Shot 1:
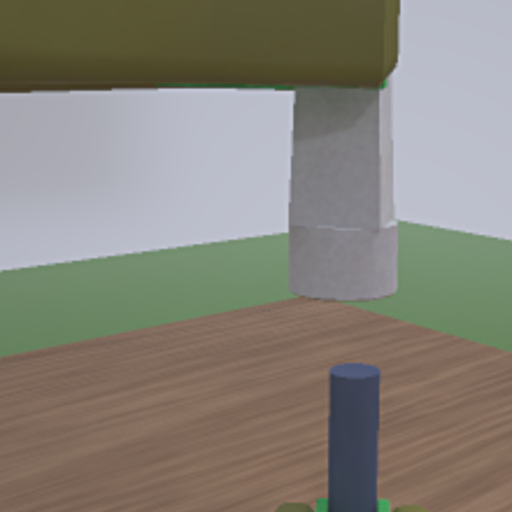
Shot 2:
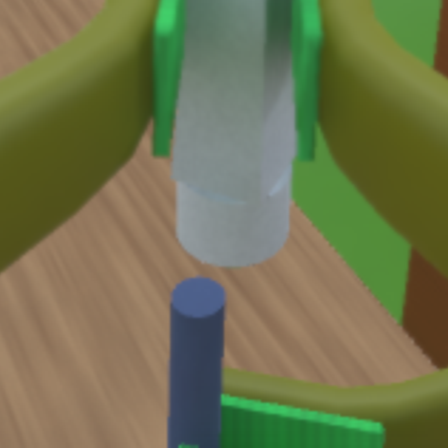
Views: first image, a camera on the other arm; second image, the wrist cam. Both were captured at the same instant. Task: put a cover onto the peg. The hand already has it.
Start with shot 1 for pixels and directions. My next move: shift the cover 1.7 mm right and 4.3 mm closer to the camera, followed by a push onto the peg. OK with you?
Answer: No. That move goes the wrong way. Shift the cover 1.7 mm right and 4.3 mm farther from the camera. Then push it straight on.
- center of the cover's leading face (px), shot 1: [342, 290]
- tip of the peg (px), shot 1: [354, 370]
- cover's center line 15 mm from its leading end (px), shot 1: [344, 164]
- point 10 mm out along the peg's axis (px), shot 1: [356, 294]
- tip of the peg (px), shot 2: [198, 296]
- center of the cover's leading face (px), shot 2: [232, 229]
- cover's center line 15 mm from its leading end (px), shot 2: [237, 113]
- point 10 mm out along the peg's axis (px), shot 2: [200, 224]
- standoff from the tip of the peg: 11.3 mm
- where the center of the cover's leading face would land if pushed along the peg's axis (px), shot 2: [229, 313]
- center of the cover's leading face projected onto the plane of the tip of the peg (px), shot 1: [341, 380]
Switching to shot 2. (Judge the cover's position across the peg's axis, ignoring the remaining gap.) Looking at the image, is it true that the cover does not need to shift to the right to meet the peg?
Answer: Yes
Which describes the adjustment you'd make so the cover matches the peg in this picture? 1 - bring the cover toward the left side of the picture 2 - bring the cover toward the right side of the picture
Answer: 1
